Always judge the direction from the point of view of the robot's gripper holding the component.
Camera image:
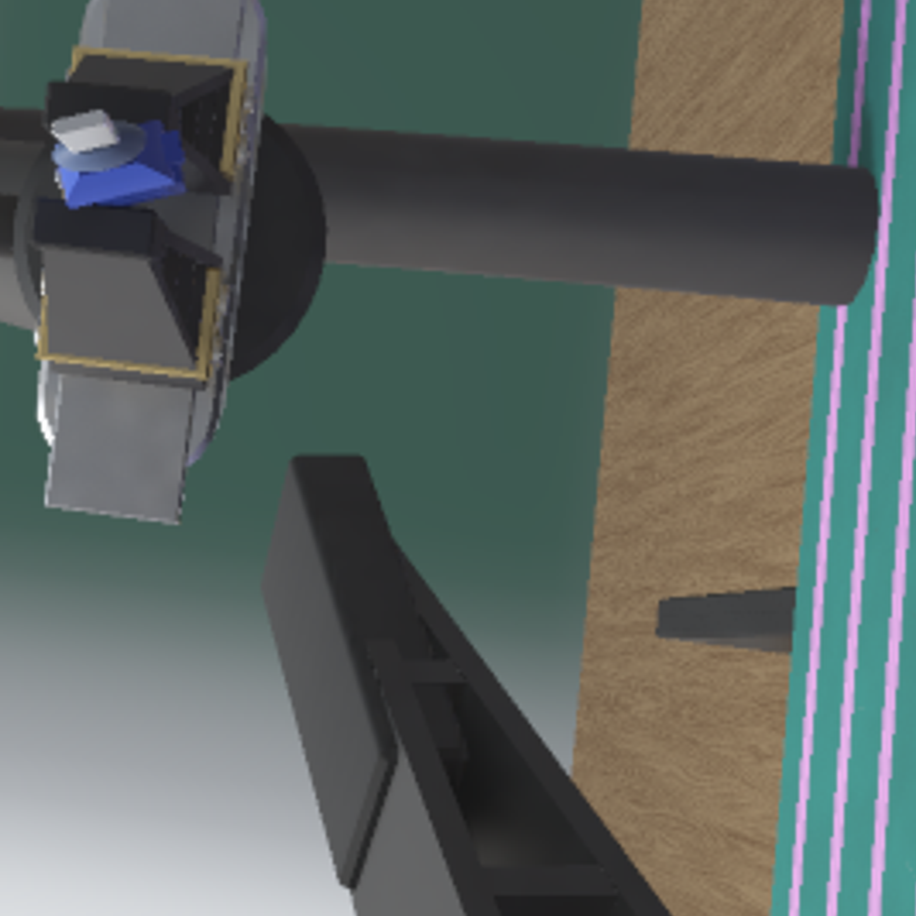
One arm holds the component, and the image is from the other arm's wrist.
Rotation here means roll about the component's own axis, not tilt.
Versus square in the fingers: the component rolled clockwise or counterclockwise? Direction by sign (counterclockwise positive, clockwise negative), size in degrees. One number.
-18.8
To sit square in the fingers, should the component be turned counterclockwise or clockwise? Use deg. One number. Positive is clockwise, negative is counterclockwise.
-18.8
